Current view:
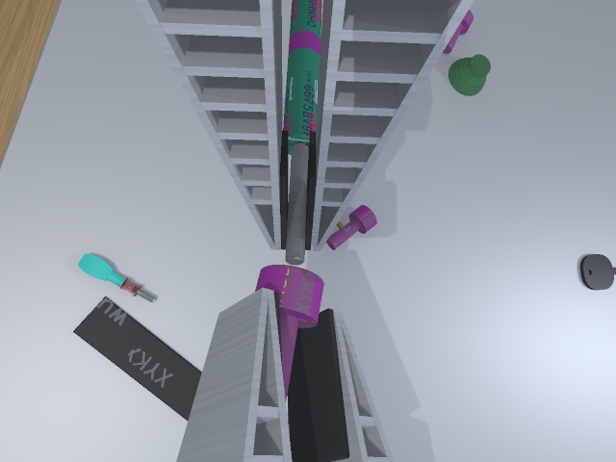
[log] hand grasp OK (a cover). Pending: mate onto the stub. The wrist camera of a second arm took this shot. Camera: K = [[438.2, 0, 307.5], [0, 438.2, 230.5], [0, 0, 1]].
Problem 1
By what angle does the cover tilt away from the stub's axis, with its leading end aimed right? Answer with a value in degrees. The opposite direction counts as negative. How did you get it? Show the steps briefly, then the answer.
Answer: Leading end at (292, 277)
10 mm back along its center line: (284, 315)
If it were straight, that would be at (290, 315)
The difference has a component of 6.2 px left
At about 4.06 px/mm, that's 6.2 / 4.06 = 1.5 mm
Its tail end leans asin(1.5 / 10) = 9° that way, so its leading end points right
Final answer: 9

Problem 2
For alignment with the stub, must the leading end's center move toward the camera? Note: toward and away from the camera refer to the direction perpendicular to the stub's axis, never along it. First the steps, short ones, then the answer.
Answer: Leading end at (292, 277), stub at (294, 262)
Gap along the axis ≈ 10.1 mm
Pushed straight on, it lands at (293, 242)
Its miss has a component of 20.1 px toward the camera
Scale that way ≈ 1.4 px/mm
Offset = 20.1 / 1.4 = 14.4 mm
Final answer: no
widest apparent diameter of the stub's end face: 16 px
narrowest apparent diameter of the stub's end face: 6 px
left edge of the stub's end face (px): (286, 261)
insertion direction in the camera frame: [0.03, -0.90, 0.44]
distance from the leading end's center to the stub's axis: 14.3 mm
